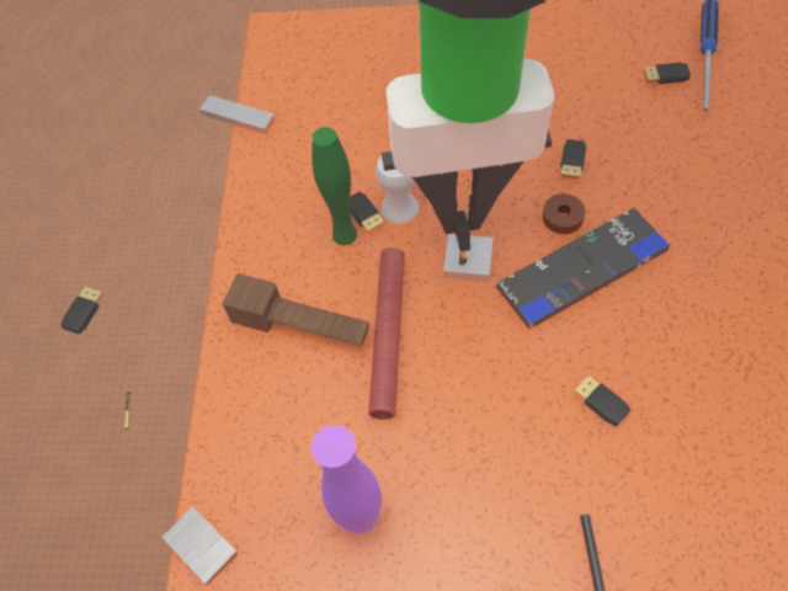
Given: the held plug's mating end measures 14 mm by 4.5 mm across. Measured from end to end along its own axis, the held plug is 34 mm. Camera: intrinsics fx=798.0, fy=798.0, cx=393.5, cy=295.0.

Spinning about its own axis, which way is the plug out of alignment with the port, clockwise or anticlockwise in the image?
It's out anticlockwise.
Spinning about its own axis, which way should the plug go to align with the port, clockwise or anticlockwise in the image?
It should go clockwise.
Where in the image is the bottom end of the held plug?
(463, 250)
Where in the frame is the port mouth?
(463, 256)
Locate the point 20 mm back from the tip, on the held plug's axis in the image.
(462, 231)
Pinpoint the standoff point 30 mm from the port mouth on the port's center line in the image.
(464, 231)
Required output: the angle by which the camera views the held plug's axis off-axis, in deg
39
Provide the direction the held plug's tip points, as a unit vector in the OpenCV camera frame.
[0.11, 0.58, 0.81]
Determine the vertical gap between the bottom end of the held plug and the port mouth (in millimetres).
7.8
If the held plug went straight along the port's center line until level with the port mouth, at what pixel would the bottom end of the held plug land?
(463, 256)
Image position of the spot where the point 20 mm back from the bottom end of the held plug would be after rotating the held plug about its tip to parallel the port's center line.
(464, 233)
